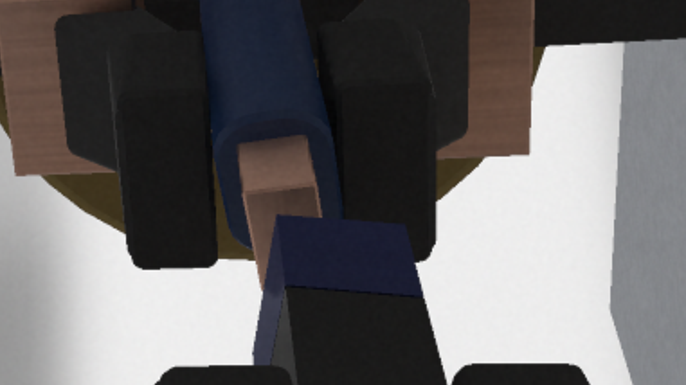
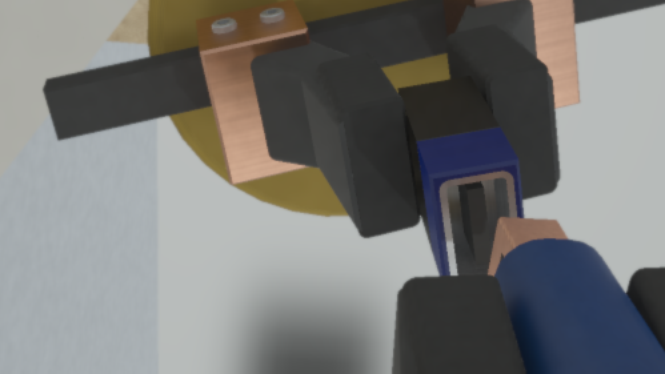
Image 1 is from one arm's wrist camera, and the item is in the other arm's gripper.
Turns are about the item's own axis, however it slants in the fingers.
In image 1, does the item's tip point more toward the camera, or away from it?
Toward
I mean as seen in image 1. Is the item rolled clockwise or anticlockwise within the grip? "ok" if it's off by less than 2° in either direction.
Anticlockwise
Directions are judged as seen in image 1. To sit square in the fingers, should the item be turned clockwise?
Yes
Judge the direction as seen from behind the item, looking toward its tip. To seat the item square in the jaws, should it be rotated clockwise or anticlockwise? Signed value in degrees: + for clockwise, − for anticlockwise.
-6
